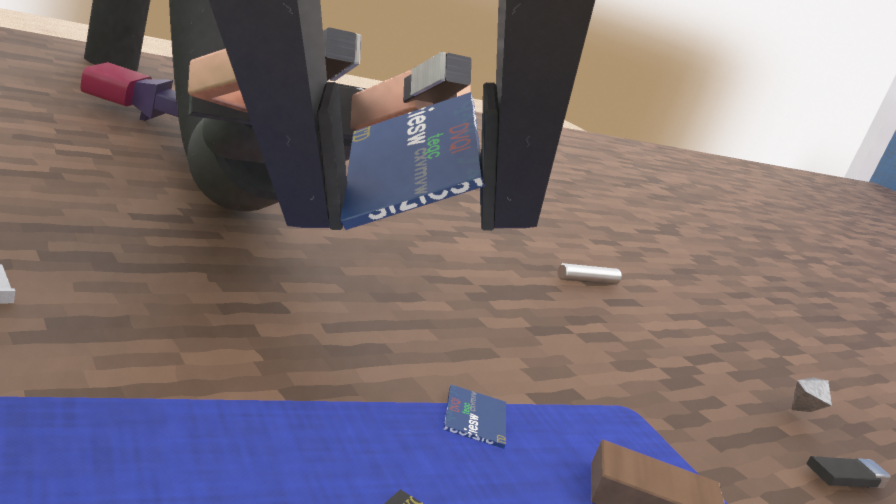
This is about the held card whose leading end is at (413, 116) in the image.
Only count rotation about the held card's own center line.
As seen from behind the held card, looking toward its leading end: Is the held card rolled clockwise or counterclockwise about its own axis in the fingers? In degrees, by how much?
19° counterclockwise

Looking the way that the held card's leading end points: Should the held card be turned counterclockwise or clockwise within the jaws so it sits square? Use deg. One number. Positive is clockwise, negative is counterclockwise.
19

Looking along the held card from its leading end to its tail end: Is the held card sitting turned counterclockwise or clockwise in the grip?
clockwise

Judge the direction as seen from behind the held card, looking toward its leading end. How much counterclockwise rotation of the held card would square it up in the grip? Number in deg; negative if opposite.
-19
